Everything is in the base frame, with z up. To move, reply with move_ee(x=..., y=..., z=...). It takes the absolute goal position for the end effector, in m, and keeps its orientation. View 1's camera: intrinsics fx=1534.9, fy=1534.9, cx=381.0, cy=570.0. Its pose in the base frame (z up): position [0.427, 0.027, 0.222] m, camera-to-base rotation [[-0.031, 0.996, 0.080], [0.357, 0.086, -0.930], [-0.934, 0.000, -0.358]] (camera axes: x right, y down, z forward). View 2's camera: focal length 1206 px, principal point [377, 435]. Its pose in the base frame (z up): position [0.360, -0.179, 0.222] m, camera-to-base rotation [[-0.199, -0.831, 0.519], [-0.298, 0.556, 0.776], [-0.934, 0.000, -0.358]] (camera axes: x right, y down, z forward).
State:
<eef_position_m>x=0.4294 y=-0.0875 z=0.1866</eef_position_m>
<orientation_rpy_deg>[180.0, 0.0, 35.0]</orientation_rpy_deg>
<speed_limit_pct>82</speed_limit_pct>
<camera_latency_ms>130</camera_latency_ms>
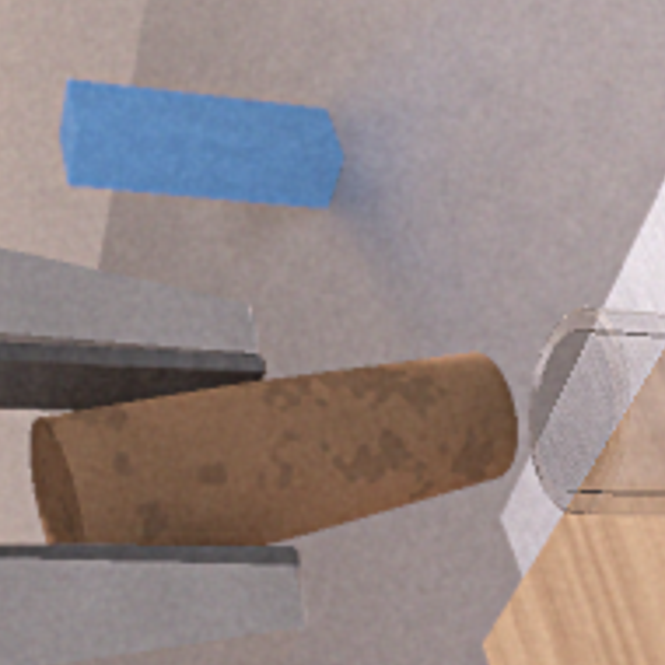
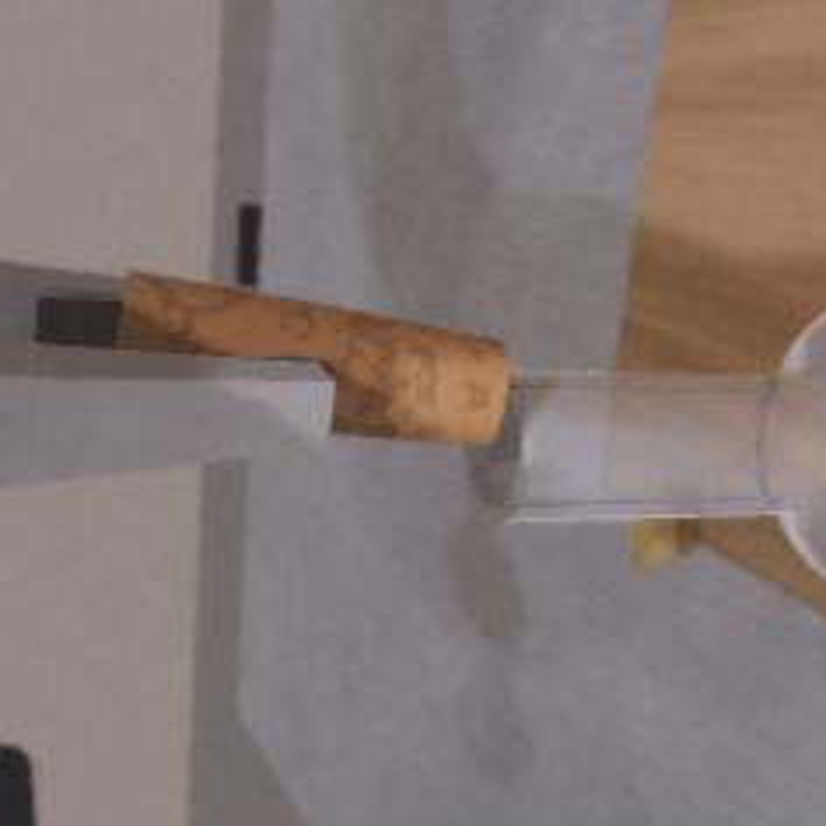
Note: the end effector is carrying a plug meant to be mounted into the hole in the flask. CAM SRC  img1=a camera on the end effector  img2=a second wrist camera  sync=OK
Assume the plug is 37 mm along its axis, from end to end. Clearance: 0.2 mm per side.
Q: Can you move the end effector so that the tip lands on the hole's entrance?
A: move_ee(x=0.4290, y=-0.0785, z=0.1829)
